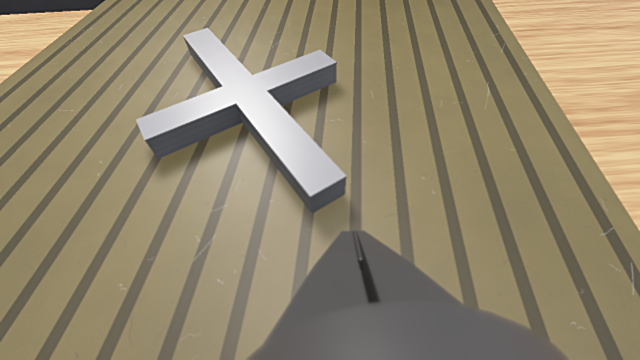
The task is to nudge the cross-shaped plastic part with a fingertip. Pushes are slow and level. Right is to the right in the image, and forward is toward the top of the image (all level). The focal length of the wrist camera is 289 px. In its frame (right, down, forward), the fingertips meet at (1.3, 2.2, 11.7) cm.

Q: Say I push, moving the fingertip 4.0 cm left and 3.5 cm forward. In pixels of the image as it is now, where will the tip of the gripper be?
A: (264, 169)

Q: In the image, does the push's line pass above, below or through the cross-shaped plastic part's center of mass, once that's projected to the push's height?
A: Below it

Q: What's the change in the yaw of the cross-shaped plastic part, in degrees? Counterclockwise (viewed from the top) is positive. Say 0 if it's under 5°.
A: -8

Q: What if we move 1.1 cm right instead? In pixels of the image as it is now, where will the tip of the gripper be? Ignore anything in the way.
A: (379, 234)

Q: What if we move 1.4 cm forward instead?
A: (350, 206)
